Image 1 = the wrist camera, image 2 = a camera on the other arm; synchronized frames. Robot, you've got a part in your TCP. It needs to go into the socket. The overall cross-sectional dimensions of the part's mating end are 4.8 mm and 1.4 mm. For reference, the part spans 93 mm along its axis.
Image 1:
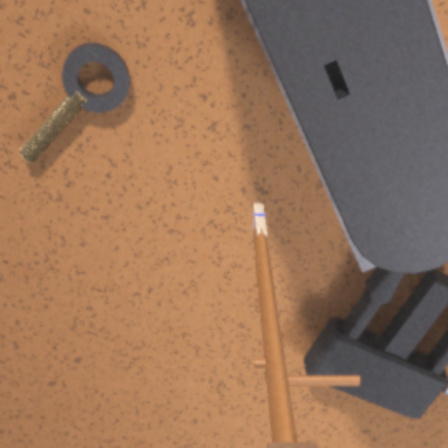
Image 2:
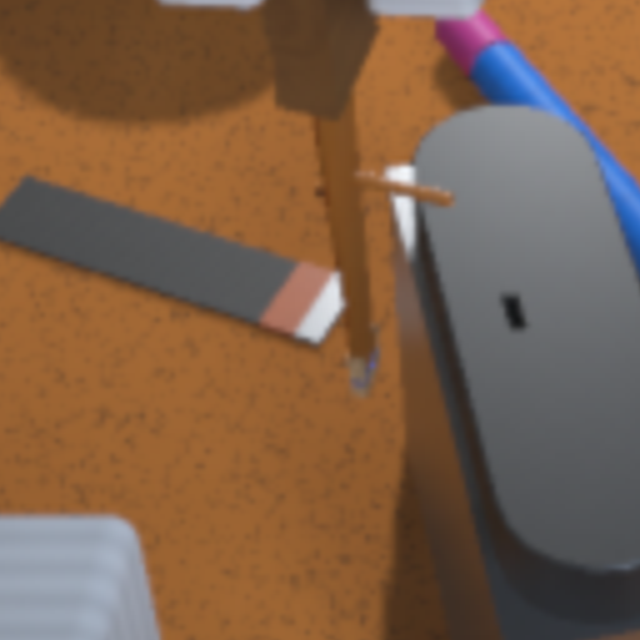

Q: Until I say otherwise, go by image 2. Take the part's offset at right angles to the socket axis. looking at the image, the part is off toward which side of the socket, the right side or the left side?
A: the left side

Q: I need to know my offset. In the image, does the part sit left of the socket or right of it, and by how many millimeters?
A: Left of it, 16 mm

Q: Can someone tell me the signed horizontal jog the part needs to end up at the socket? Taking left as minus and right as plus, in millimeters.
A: +16 mm

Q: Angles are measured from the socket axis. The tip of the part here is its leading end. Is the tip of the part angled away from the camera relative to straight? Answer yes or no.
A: yes

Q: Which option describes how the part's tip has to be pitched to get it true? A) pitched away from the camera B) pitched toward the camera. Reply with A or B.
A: B

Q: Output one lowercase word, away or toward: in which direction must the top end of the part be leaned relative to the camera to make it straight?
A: away

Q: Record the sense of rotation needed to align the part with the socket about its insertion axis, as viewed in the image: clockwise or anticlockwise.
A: anticlockwise

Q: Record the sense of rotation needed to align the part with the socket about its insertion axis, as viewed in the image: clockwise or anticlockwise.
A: anticlockwise

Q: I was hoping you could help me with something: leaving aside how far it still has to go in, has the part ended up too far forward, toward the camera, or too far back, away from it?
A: forward
